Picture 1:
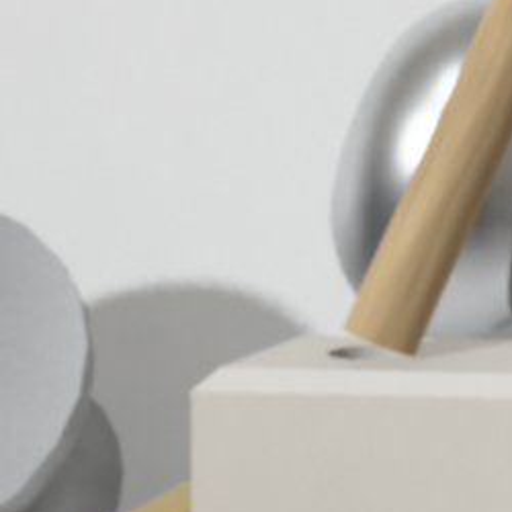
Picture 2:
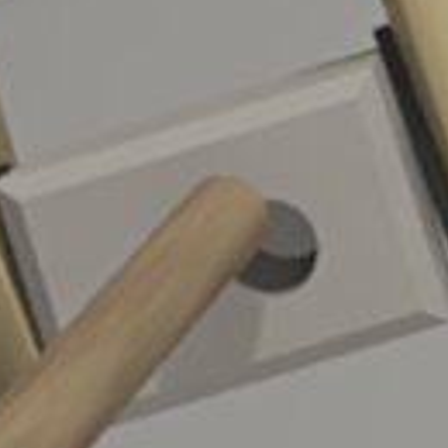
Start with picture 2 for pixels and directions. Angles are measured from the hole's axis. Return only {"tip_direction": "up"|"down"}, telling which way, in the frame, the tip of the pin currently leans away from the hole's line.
{"tip_direction": "up"}
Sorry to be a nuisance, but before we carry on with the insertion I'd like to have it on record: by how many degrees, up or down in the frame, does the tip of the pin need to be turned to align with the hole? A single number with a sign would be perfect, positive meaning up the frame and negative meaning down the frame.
-17°
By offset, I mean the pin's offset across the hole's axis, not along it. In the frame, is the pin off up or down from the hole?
up
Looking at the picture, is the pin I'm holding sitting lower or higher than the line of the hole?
higher
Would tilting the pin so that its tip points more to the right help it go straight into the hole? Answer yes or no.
no
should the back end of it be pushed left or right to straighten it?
right
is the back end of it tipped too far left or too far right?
left
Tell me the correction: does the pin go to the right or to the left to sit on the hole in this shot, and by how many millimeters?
To the right, 2 millimeters
